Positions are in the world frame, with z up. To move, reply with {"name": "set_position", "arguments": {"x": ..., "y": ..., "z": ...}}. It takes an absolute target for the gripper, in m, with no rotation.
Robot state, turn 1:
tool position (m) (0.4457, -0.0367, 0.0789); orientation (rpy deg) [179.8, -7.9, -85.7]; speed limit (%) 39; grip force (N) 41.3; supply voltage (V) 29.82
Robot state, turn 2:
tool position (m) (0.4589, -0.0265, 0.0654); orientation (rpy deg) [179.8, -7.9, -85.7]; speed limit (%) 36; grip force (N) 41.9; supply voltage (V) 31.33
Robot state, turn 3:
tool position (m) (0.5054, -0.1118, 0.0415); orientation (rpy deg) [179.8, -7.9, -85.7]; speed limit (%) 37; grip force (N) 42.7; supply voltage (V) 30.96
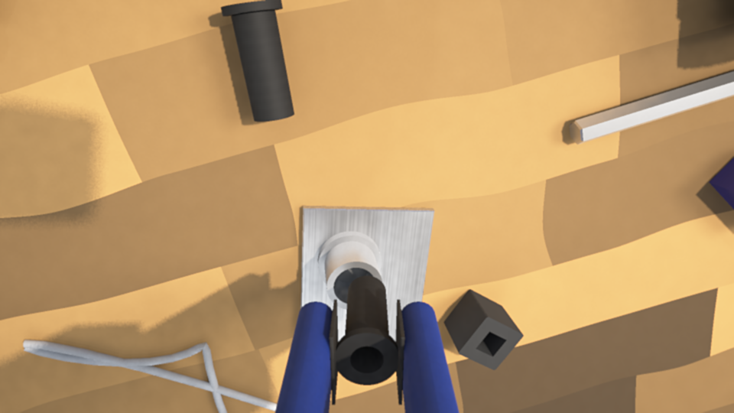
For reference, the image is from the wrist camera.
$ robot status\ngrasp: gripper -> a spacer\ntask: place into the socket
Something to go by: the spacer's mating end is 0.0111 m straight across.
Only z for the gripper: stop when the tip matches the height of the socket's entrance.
{"name": "set_position", "arguments": {"x": 0.5054, "y": -0.1118, "z": 0.0384}}

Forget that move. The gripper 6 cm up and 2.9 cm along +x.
{"name": "set_position", "arguments": {"x": 0.5344, "y": -0.1118, "z": 0.1015}}
